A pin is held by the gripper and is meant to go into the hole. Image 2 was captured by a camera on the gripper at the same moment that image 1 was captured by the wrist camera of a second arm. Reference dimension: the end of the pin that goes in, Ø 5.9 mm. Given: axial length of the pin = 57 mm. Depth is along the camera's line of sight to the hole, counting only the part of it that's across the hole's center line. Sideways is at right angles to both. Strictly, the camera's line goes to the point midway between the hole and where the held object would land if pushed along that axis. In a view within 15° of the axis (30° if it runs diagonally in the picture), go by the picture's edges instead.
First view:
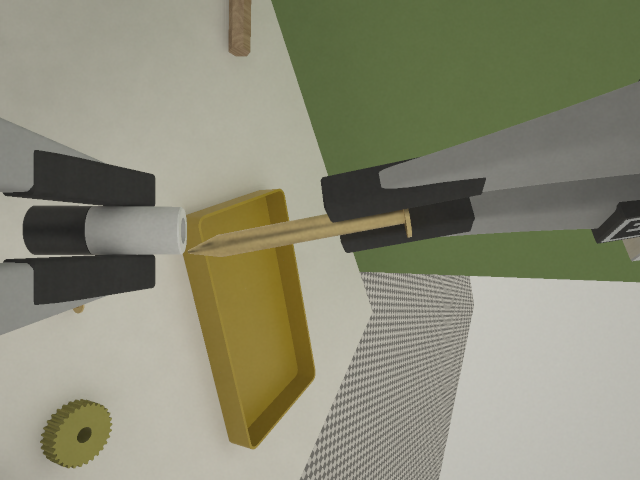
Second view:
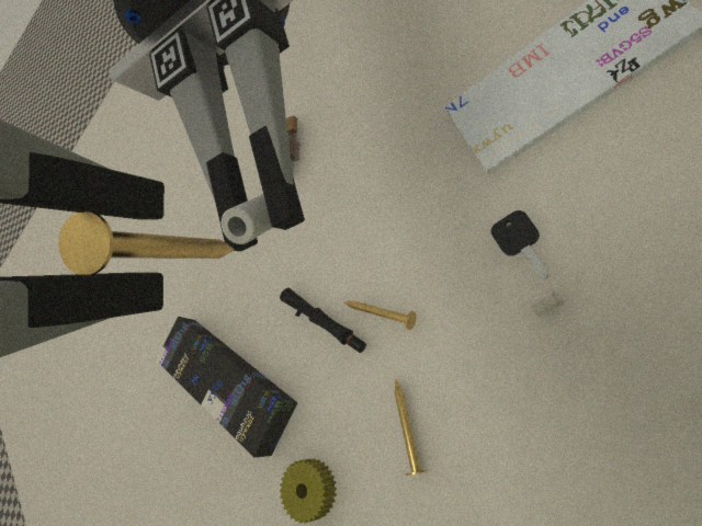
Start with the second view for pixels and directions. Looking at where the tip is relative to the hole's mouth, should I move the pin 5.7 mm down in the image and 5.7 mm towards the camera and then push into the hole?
Not yet. That move goes the wrong way. Swing the pin's back end 17 degrees down in the image and 11 degrees away from the camera, pivoting on its tip. Move the pin 5.7 mm up in the image and 5.7 mm towards the camera. Then guide it straight in.
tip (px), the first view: (188, 251)
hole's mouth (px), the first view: (183, 230)
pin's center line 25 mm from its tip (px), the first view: (279, 234)
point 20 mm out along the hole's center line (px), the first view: (264, 230)
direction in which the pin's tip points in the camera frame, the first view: [-0.97, 0.18, 0.16]
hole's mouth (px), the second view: (236, 226)
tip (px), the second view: (233, 249)
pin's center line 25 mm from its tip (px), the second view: (184, 247)
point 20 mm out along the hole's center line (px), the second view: (198, 246)
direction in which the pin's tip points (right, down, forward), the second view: [0.28, -0.01, 0.96]
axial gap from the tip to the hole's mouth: 0.3 mm
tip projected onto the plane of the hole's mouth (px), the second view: (233, 249)
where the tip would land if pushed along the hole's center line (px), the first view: (187, 251)

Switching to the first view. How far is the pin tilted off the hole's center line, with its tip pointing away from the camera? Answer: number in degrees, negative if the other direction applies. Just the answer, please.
17

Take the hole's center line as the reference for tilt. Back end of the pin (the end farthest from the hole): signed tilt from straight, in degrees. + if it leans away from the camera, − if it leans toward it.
-17°

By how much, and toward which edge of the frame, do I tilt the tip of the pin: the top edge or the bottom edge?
10° toward the top edge

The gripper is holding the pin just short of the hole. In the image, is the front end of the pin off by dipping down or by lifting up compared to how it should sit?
down

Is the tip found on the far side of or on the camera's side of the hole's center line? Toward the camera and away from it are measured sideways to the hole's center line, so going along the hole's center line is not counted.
far side

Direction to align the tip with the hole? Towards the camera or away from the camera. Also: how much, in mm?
5.9 mm towards
